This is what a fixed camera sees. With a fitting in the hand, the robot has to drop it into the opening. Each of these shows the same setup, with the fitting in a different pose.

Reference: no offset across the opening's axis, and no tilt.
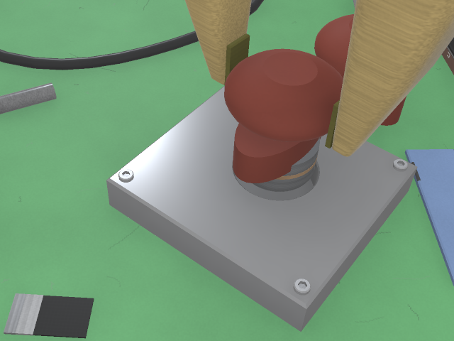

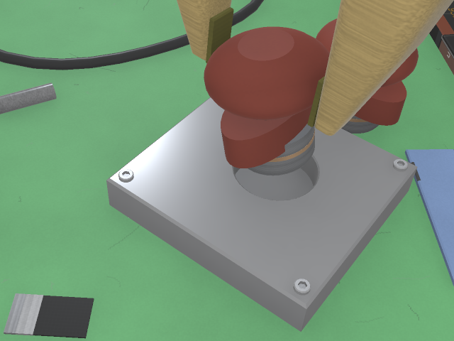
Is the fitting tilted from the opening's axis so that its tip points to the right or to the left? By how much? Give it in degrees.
10° right
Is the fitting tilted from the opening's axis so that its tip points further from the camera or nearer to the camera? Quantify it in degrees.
0°
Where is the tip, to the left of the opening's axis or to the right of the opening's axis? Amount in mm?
1.2 mm left
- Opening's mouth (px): [275, 167]

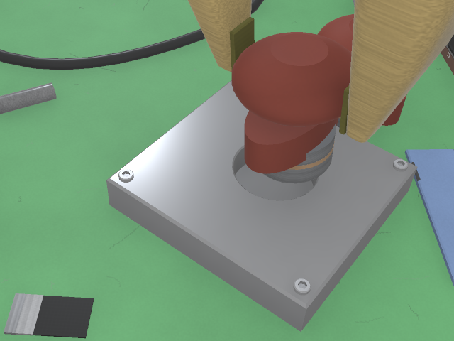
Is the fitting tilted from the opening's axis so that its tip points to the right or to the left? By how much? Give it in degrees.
4° right
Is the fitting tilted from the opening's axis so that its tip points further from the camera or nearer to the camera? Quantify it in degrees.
1° nearer
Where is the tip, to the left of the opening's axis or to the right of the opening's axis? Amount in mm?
5.3 mm right
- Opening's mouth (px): [275, 167]

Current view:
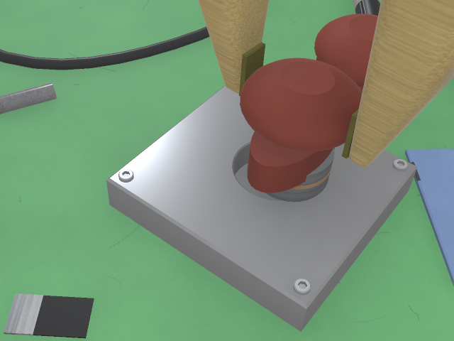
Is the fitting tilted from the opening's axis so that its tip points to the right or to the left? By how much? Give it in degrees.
1° left
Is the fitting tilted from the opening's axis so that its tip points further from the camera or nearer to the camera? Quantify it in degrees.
1° nearer
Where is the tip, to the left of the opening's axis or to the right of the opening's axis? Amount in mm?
5.8 mm right
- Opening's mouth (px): [275, 167]

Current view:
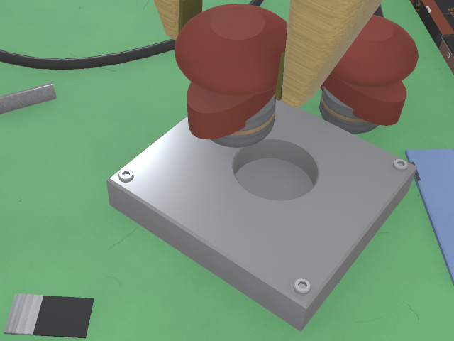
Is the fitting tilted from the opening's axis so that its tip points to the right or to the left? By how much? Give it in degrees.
2° right
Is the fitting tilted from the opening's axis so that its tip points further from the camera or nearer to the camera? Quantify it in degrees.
3° further
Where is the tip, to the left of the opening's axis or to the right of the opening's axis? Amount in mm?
17.8 mm left
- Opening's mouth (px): [275, 167]

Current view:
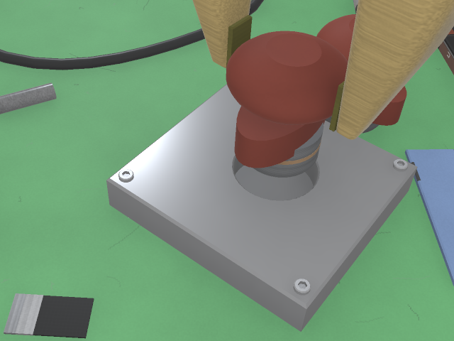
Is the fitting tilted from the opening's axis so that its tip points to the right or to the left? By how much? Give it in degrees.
0°
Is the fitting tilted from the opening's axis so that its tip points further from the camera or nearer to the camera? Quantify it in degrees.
0°
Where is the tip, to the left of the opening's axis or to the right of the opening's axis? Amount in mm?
0.2 mm right
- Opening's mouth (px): [275, 167]

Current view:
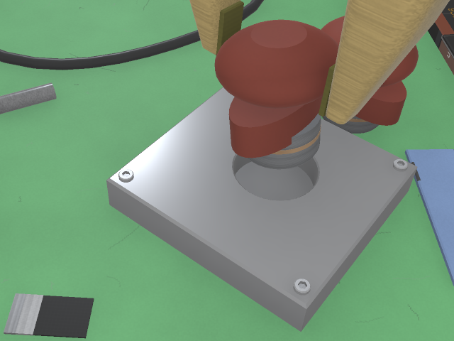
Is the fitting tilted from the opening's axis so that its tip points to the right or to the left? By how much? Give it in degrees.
7° right
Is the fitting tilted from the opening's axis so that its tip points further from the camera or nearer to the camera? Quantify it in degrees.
4° nearer
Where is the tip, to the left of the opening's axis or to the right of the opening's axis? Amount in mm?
0.3 mm right
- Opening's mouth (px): [275, 167]
